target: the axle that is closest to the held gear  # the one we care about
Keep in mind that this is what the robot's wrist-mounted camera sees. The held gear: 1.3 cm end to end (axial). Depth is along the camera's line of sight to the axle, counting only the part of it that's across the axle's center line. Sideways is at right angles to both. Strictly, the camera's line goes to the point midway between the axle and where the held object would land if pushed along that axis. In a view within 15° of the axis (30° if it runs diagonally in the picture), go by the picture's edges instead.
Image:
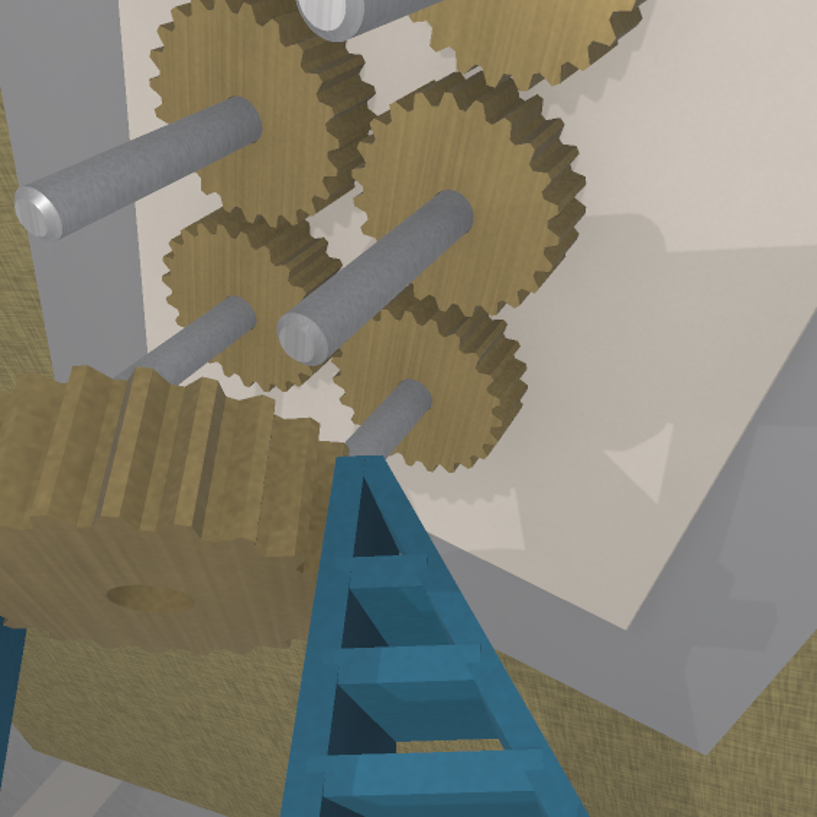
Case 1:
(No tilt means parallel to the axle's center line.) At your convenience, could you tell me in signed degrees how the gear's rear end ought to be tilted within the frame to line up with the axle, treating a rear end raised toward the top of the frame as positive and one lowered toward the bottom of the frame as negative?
+32°
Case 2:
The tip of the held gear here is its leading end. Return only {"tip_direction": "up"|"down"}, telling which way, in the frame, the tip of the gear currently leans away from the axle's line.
{"tip_direction": "up"}
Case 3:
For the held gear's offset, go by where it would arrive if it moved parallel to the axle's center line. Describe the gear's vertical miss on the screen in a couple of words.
Too far down
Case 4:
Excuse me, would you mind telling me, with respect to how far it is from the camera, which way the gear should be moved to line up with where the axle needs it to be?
Farther from the camera
